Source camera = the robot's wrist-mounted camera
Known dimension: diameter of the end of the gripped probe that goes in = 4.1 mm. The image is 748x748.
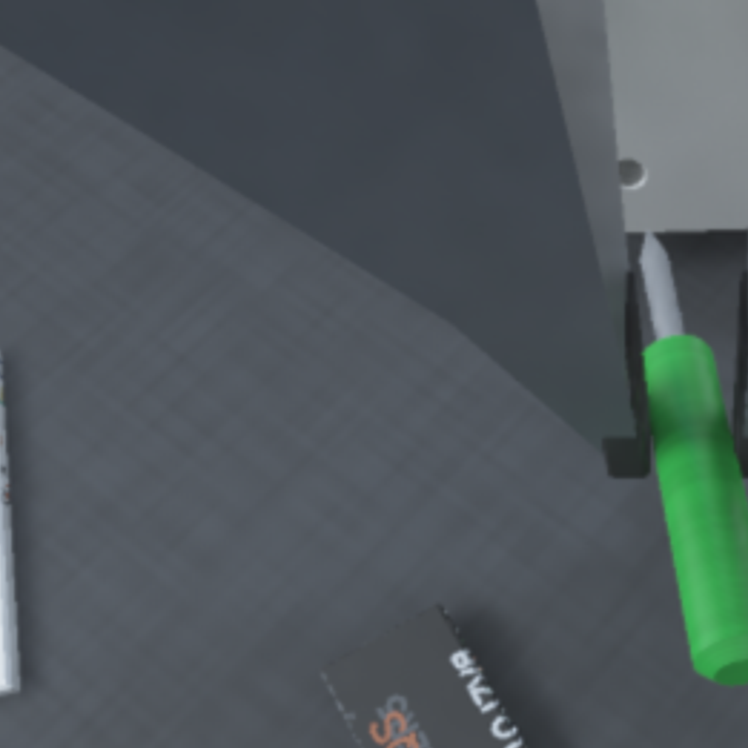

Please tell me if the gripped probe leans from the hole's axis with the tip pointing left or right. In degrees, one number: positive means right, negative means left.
-7
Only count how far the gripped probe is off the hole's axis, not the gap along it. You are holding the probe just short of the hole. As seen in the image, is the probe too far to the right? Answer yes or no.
Yes
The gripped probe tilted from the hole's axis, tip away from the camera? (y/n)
yes
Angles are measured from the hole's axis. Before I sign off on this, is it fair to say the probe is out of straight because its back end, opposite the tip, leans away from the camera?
No
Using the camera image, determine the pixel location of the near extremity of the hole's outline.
(627, 161)
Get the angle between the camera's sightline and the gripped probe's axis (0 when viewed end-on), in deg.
38°
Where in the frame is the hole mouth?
(628, 174)
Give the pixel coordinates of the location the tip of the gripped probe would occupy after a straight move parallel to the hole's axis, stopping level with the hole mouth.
(647, 179)
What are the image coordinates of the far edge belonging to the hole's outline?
(628, 187)
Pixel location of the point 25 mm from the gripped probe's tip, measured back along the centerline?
(673, 350)
